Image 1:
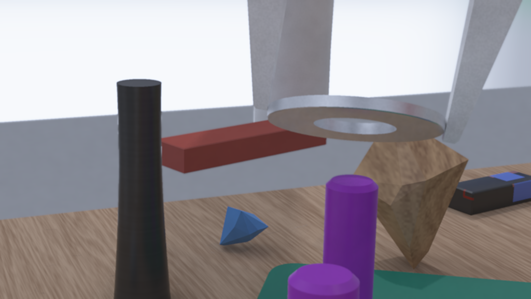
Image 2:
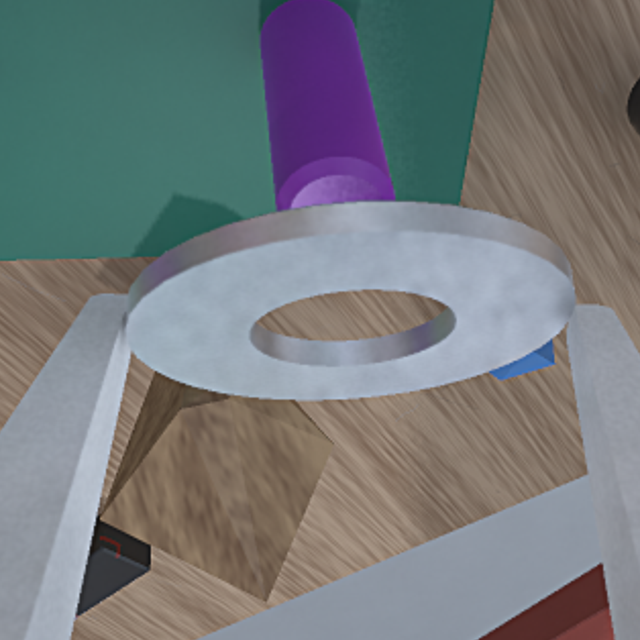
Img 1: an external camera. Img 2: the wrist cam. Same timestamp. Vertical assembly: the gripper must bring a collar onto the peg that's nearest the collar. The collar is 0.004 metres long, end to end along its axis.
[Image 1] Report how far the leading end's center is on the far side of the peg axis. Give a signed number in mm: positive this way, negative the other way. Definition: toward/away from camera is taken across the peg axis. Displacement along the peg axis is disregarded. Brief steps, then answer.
Image 1: leading end at (354, 126), peg at (352, 180)
Image 2: leading end at (351, 304), peg at (337, 213)
Let g be the gap along the axis, d the offset away from image 1's camera, and s the offset to the right in image 1
s ≈ 0.1 mm
In image 1 it looks 18.9 mm out along the axis: 0.96 g + 0.28 d = 18.9
In image 2 it looks 13.1 mm out along the axis: 0.63 g + 0.77 d - 0.09 s = 13.1
Solving: g = 19.3 mm, d = 1.2 mm
Answer: +1.2
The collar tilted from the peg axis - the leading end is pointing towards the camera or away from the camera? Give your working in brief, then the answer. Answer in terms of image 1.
If it were straight, the collar would be seen about 77° from end-on
It's seen about 100° from end-on
Its tail end leans 100 - 77 = 23° away from the camera, so its leading end points towards the camera
Answer: Towards
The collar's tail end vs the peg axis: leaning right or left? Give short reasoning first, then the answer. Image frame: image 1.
Leading end at (354, 126)
10 mm back along its center line: (357, 98)
If it were straight, that would be at (356, 98)
The difference has a component of 0.9 px right
At about 2.86 px/mm, that's 0.9 / 2.86 = 0.3 mm
Its tail end leans asin(0.3 / 10) = 2° that way, so its leading end points left
Answer: Right
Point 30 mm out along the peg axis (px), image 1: (355, 97)
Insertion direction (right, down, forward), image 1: [-0.02, 0.97, 0.25]
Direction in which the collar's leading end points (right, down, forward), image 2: [-0.08, -0.90, 0.43]
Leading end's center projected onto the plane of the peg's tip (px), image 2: (336, 218)
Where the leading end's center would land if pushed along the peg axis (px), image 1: (352, 179)
